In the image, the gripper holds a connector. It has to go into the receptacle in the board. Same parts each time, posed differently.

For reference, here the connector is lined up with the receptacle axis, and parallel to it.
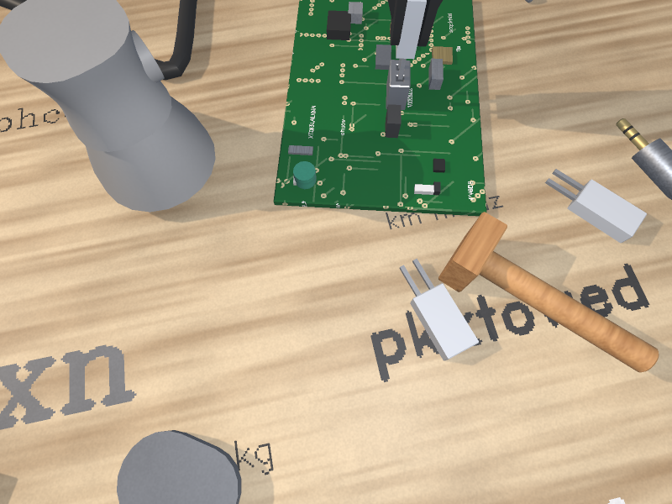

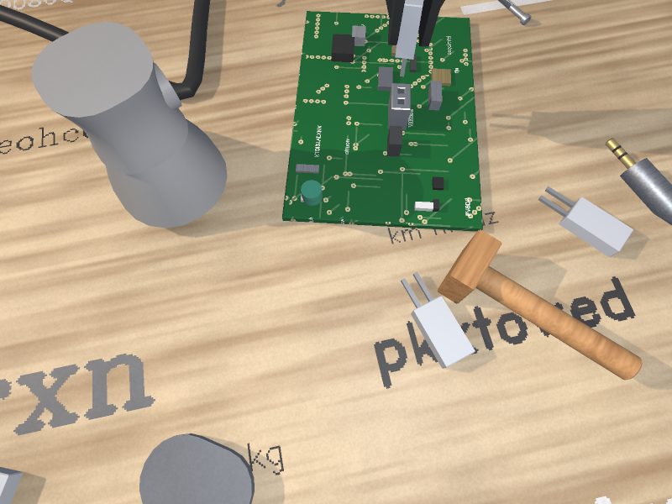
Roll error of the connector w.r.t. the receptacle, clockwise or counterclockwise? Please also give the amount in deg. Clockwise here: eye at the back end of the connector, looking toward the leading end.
Clockwise, 8°
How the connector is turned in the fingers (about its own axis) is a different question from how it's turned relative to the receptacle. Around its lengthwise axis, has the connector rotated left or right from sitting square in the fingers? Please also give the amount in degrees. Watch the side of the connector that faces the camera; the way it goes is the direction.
Left, 7°
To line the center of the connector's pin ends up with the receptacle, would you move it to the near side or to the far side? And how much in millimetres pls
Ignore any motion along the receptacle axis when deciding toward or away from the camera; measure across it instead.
Near side, 2.7 mm
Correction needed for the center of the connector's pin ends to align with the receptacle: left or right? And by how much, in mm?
Right, 1.3 mm
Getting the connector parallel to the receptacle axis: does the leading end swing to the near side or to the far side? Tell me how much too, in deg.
Near side, 5°
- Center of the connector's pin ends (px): (403, 68)
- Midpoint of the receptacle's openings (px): (401, 95)

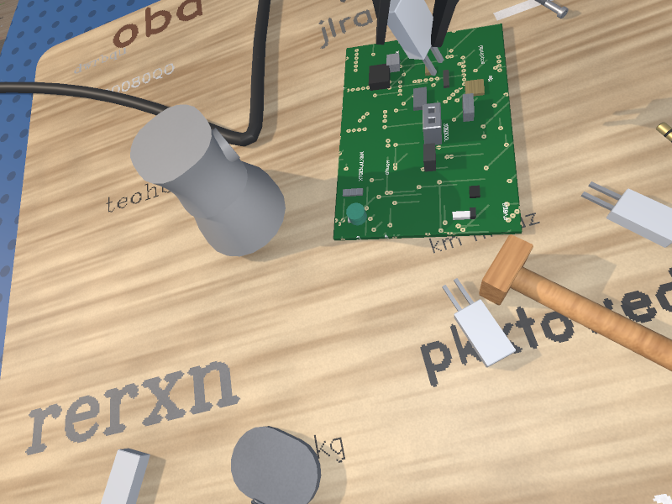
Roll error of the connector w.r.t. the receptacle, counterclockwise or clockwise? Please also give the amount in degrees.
Clockwise, 31°
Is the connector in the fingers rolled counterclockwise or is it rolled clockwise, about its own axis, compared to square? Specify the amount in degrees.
Clockwise, 31°
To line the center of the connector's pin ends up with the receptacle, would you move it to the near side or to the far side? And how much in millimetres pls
Far side, 0.3 mm
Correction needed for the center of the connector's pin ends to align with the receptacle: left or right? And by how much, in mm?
Left, 3.1 mm
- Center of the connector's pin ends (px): (437, 67)
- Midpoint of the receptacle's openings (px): (431, 115)

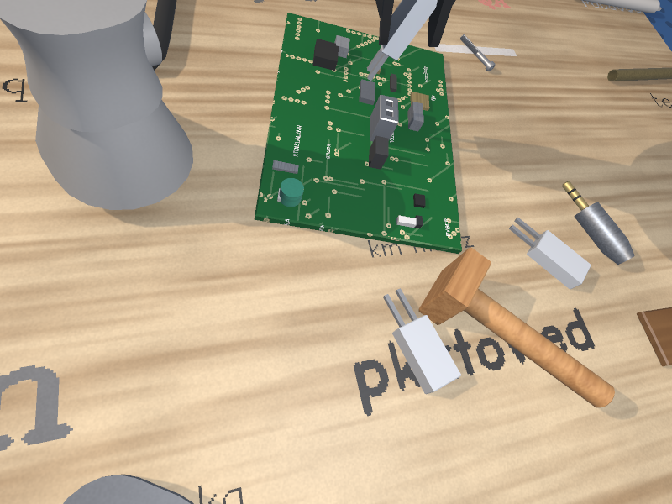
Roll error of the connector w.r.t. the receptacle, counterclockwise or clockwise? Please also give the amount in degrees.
0°
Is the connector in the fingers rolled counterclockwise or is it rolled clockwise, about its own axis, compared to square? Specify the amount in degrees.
Counterclockwise, 4°
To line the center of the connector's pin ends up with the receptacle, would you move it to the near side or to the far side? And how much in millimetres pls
Near side, 0.8 mm
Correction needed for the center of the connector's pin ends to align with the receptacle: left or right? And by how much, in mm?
Right, 11.8 mm
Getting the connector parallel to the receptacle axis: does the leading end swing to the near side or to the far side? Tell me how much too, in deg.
Far side, 11°
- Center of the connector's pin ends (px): (369, 74)
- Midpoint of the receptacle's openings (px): (389, 107)

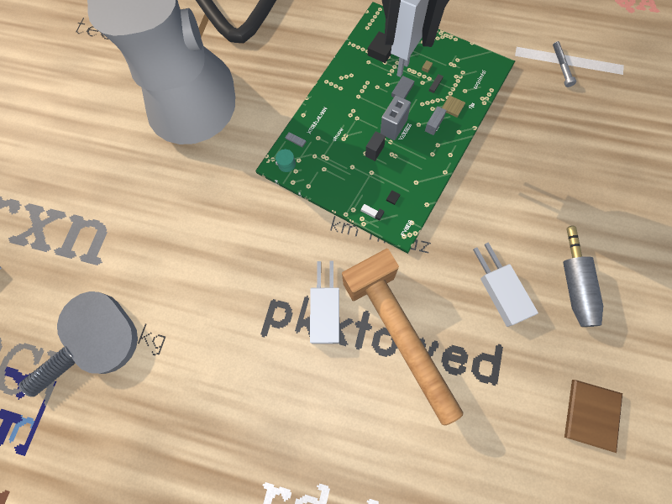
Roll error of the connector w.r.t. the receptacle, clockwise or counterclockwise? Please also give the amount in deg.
0°
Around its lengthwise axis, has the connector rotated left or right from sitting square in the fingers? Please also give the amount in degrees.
Left, 27°
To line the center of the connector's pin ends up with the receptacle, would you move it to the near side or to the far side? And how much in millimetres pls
Near side, 0.4 mm
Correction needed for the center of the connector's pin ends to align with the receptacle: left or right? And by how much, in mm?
Left, 0.1 mm
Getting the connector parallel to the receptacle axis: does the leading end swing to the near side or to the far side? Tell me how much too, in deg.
0°
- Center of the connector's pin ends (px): (402, 69)
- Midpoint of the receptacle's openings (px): (396, 109)

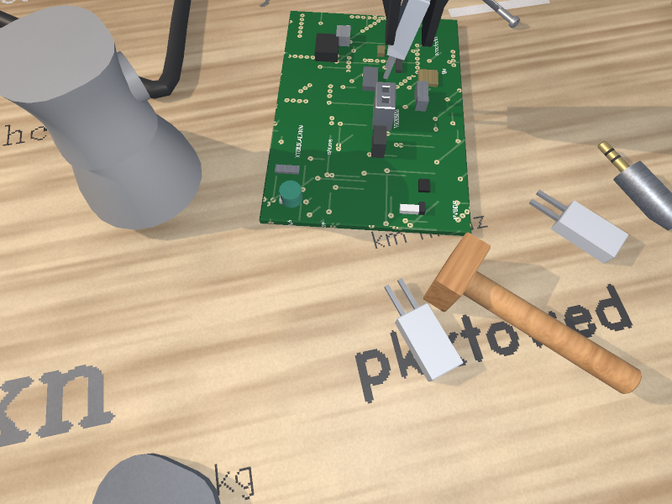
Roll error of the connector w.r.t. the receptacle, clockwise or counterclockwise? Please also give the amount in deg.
Clockwise, 7°
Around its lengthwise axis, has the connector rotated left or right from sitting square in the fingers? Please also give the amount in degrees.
Left, 7°
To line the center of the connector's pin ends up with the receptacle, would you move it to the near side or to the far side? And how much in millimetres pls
Near side, 5.3 mm
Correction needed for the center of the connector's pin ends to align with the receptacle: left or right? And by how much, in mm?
Right, 1.1 mm
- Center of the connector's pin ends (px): (386, 71)
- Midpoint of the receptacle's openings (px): (385, 94)

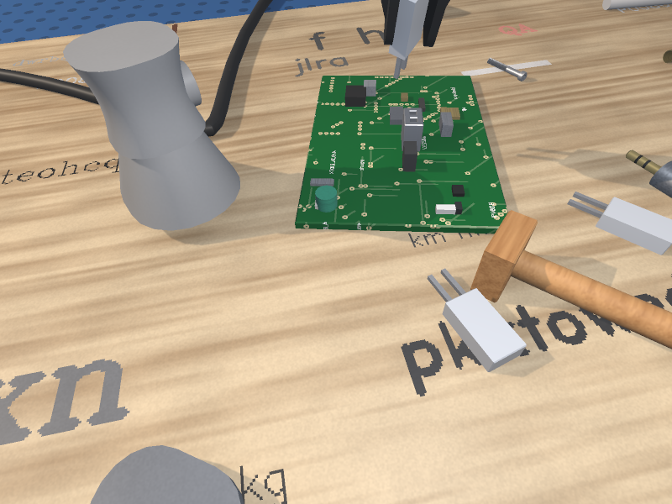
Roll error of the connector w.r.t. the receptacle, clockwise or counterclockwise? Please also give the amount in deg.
Clockwise, 29°
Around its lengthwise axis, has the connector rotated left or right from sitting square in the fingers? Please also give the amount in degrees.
Left, 29°
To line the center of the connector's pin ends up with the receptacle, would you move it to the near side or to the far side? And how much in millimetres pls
Far side, 1.9 mm
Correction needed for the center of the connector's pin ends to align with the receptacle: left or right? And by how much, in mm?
Right, 6.8 mm
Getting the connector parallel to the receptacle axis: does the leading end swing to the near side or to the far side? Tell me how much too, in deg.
Near side, 19°
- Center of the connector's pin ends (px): (399, 72)
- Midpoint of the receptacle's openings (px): (413, 115)

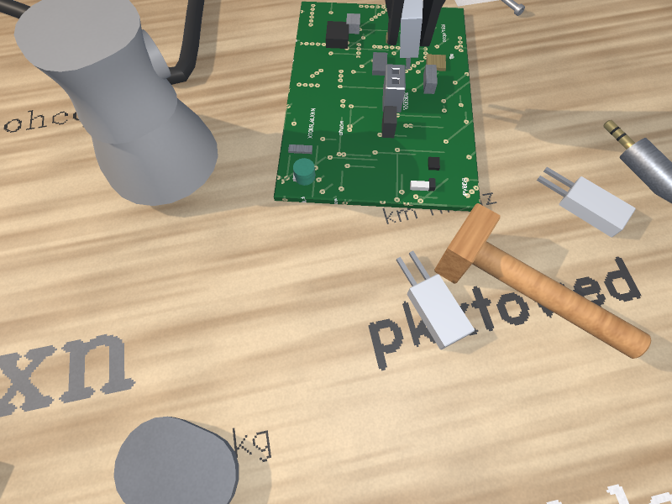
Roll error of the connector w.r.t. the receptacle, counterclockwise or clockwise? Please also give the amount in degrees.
0°
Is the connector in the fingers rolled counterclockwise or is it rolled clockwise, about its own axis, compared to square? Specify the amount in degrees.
Counterclockwise, 1°
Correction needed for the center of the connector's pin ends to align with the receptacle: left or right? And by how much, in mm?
Left, 3.5 mm
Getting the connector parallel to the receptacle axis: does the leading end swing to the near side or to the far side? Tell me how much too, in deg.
Near side, 21°
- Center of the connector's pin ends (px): (408, 60)
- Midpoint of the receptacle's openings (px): (395, 75)
